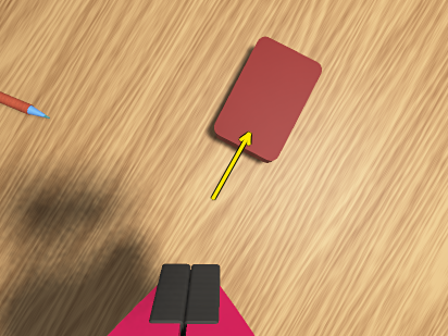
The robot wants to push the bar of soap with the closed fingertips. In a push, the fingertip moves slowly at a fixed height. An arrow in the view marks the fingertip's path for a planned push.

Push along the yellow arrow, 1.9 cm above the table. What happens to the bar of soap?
It slides along with almost no turn.
